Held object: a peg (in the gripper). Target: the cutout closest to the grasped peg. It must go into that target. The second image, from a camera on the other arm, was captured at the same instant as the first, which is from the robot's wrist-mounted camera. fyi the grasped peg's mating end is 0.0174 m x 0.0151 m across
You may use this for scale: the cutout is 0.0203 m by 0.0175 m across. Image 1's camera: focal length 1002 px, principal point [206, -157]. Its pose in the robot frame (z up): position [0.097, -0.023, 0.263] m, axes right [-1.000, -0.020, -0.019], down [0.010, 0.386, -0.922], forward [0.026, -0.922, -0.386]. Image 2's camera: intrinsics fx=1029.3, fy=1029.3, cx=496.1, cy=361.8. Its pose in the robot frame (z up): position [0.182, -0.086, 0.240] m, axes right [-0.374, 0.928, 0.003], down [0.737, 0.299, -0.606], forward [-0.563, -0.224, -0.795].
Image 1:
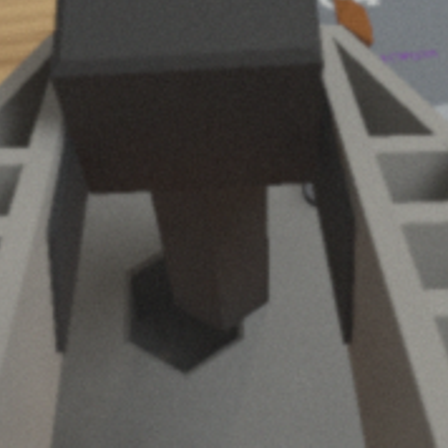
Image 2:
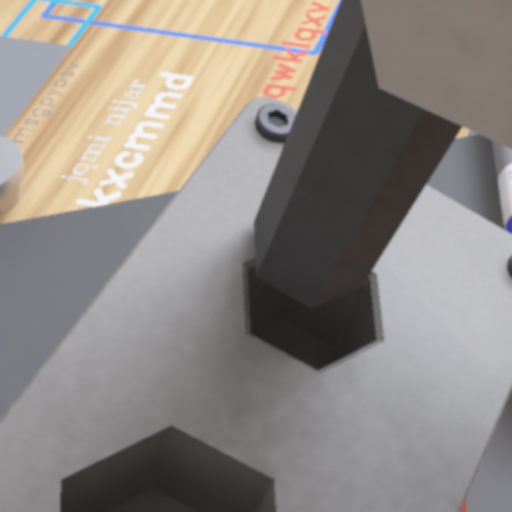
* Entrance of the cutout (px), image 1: [183, 304]
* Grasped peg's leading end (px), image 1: [221, 276]
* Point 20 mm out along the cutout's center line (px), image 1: [180, 255]
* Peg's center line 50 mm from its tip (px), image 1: [206, 142]
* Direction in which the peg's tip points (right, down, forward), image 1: [0.05, 0.66, 0.75]
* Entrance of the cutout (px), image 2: [314, 302]
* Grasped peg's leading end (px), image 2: [308, 253]
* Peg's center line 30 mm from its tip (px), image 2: [372, 128]
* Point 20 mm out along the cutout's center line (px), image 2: [352, 221]
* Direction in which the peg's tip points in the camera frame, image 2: [-0.40, 0.40, 0.83]
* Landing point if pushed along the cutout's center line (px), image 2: [307, 256]
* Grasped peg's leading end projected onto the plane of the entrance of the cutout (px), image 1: [221, 277]

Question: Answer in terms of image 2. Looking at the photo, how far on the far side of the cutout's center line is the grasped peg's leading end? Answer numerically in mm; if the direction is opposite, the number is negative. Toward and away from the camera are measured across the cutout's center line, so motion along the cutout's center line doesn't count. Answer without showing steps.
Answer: 6.7

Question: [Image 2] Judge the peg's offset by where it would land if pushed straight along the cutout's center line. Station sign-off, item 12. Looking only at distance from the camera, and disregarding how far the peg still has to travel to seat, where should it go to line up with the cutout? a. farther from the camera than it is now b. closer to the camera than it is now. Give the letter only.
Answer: b

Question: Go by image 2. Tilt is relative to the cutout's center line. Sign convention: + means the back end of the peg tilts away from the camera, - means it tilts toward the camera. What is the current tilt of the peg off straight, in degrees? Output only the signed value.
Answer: -3

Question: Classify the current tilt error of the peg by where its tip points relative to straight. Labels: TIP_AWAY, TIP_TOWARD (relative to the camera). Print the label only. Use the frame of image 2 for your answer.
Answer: TIP_AWAY

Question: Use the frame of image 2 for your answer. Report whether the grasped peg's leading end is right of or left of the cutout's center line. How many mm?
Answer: Left, 3.4 mm

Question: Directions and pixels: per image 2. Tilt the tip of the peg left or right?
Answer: Right

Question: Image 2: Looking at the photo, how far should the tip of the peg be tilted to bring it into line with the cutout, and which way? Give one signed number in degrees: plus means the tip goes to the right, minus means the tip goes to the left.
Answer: 2°
